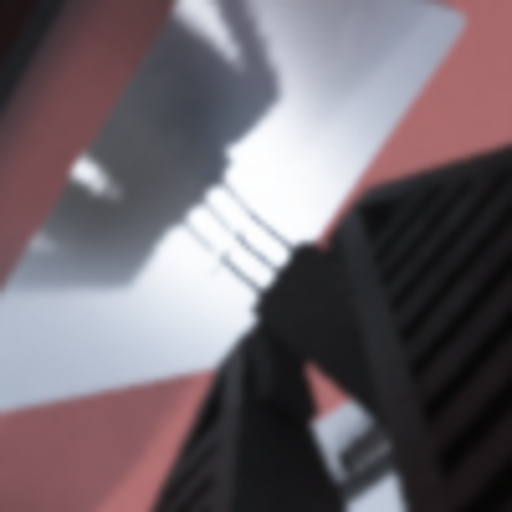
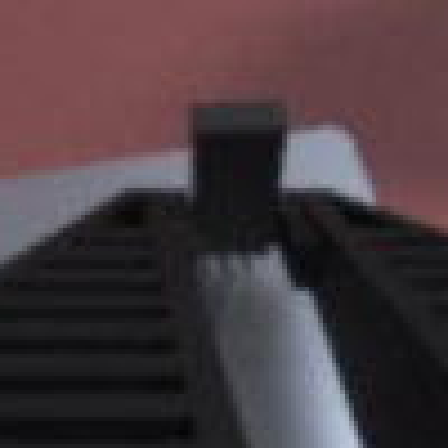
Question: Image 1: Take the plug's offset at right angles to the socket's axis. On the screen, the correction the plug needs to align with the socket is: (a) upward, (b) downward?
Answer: (b) downward
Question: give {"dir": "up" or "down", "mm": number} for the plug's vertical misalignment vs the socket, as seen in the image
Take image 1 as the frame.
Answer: {"dir": "up", "mm": 2}
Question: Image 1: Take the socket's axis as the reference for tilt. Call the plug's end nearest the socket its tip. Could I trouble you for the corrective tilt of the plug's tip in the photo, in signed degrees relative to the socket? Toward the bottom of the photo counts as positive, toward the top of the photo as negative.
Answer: -4°
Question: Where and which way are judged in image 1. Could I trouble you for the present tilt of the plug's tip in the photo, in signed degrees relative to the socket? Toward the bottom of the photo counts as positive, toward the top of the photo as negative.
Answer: +4°
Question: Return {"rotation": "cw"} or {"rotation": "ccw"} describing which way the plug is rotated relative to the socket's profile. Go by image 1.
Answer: {"rotation": "cw"}
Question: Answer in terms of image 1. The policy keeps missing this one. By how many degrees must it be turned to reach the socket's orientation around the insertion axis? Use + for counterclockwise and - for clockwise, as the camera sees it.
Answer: 11°
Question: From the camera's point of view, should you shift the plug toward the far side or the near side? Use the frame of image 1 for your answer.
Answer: The far side
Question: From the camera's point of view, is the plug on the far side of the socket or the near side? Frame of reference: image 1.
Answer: The near side
